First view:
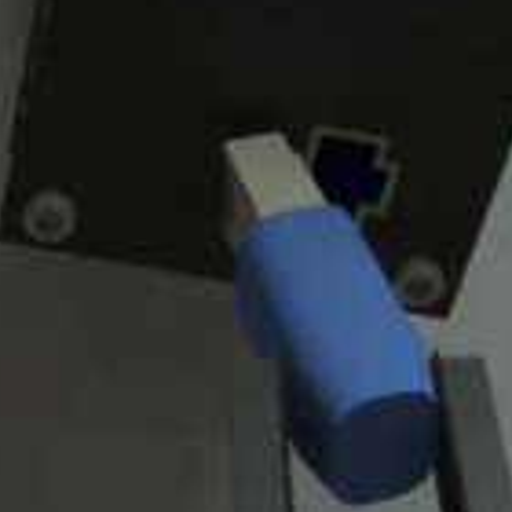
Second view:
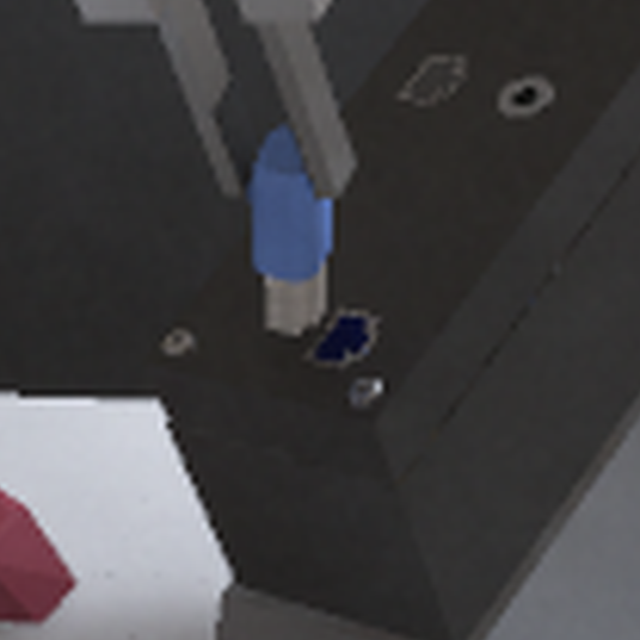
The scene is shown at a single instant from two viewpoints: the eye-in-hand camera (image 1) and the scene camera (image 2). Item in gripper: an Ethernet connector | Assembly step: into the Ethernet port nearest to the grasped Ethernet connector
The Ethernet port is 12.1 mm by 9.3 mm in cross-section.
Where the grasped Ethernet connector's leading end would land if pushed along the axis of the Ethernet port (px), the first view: [250, 159]
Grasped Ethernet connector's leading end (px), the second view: [294, 311]
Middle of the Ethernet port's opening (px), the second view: [341, 338]
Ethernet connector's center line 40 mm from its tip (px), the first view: [384, 448]
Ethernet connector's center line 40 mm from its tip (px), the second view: [290, 151]
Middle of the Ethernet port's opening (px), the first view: [337, 180]
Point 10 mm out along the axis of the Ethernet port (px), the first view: [344, 239]

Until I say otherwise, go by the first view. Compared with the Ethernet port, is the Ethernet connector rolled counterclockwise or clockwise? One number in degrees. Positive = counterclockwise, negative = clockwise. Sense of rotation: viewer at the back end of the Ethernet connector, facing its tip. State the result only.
+12.9

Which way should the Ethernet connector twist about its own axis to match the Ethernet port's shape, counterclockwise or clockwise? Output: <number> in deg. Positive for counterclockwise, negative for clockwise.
-12.9
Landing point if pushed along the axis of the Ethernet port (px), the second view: [299, 325]
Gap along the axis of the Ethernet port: 3.6 mm

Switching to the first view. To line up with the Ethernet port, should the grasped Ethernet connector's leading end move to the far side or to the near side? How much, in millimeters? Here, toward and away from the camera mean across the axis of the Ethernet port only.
Far side, 4.0 mm

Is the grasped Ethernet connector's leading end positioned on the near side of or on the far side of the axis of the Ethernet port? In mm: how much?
Near side, 4.0 mm

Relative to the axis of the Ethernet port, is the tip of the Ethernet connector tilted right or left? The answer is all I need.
Left

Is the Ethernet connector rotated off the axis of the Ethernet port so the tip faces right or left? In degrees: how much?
Left, 15.6°
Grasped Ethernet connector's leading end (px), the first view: [251, 179]

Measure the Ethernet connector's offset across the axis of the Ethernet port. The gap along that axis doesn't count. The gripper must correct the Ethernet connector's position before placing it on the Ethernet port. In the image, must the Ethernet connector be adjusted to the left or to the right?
To the right
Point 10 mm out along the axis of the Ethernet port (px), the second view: [327, 299]

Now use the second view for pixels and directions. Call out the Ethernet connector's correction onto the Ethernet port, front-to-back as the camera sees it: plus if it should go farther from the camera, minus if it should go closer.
-8.2 mm

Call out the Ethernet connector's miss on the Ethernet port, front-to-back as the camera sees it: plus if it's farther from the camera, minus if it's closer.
+8.2 mm
